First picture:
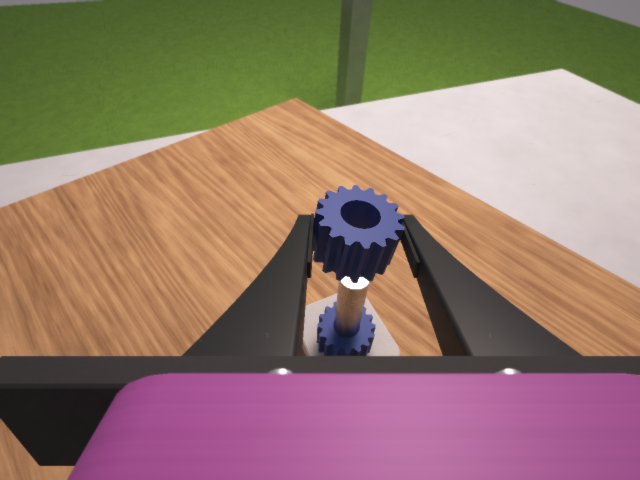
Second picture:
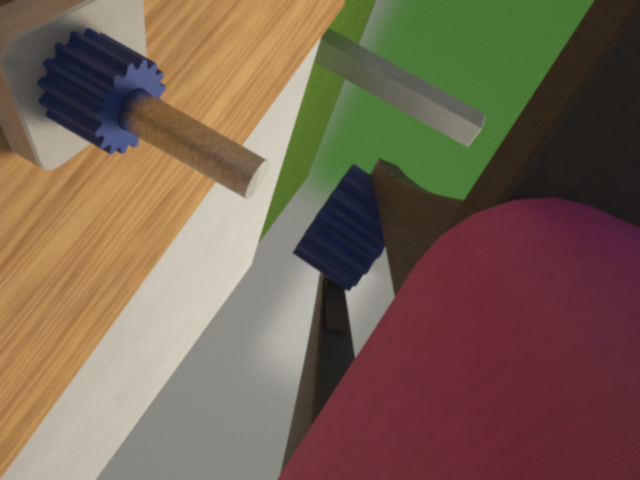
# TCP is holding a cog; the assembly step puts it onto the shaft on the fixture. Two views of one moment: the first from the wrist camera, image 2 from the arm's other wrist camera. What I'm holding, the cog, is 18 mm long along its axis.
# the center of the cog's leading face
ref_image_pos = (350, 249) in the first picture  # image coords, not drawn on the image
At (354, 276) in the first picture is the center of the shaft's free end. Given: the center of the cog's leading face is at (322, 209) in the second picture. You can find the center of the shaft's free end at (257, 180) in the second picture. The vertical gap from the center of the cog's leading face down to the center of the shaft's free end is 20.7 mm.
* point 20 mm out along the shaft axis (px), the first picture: (360, 244)
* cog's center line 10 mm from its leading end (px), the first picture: (355, 231)
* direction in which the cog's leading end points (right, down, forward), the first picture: [-0.13, 0.68, 0.73]
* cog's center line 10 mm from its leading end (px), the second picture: (353, 229)
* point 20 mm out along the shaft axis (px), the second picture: (318, 214)
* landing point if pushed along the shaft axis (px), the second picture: (257, 171)
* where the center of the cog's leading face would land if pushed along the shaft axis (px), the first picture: (346, 282)

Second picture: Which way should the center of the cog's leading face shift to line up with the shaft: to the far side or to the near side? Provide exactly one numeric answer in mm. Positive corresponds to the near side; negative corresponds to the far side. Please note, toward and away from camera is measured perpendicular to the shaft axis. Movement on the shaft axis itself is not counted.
-4.6

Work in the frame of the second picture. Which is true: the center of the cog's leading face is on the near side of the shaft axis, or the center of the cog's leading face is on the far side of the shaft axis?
near side

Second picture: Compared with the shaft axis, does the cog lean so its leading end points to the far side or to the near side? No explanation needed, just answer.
near side

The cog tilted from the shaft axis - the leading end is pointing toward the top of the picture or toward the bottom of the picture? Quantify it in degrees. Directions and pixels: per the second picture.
5 degrees up

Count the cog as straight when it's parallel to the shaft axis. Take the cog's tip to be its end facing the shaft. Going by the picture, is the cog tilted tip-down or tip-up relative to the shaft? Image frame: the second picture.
tip-up
